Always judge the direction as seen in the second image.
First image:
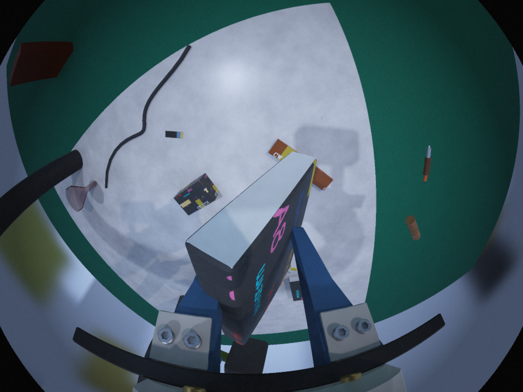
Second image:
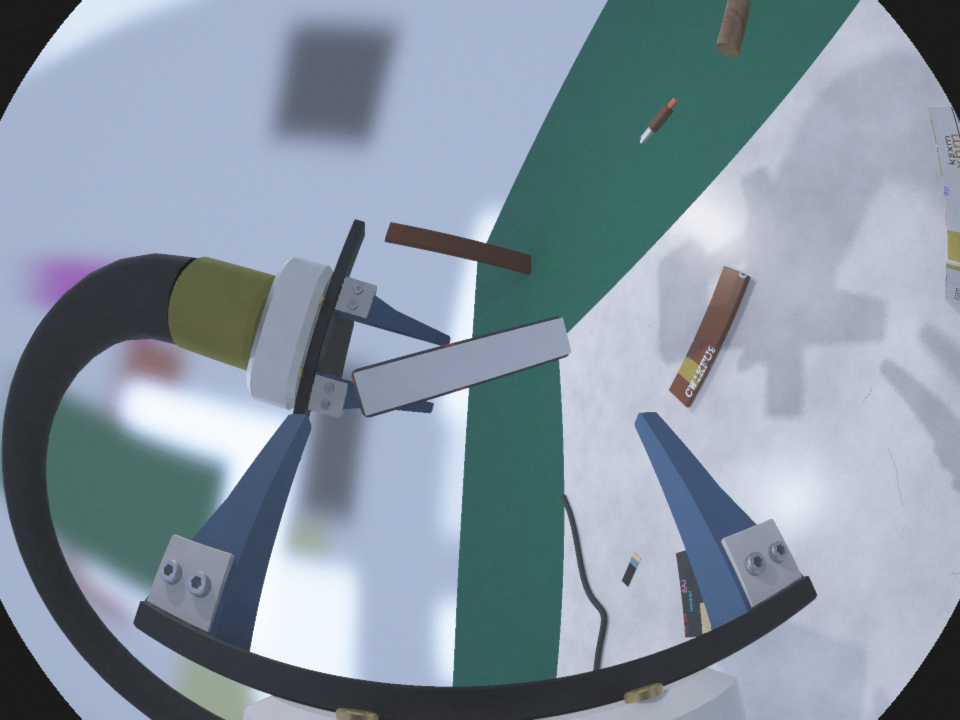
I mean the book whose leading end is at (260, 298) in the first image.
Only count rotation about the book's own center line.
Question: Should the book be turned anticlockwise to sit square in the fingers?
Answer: No
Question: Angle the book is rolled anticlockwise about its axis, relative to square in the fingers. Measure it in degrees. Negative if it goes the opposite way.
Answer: 30.6
